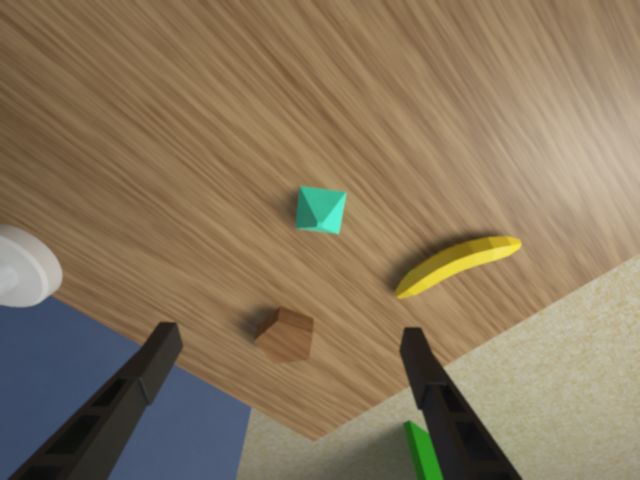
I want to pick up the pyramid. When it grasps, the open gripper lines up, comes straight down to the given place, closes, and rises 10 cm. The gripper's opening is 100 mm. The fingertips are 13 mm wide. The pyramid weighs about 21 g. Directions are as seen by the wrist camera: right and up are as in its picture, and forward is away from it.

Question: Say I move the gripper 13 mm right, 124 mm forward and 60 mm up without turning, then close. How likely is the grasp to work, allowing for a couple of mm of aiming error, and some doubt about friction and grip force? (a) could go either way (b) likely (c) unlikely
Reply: a

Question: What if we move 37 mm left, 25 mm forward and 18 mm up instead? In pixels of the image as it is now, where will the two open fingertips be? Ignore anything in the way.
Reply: (135, 285) and (320, 289)
